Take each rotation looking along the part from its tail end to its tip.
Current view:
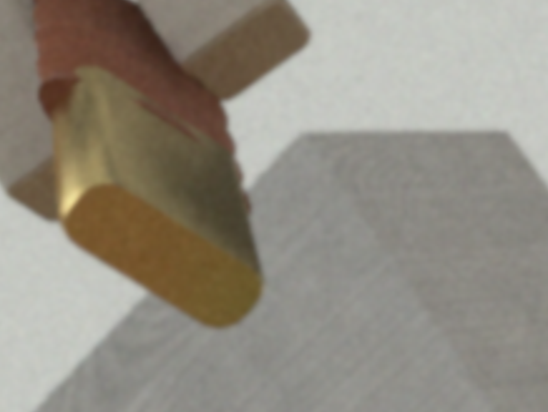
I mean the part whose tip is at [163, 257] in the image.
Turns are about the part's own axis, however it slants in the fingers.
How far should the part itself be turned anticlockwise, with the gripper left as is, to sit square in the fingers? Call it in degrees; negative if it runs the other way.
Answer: 18.2
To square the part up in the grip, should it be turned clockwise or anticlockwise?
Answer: anticlockwise
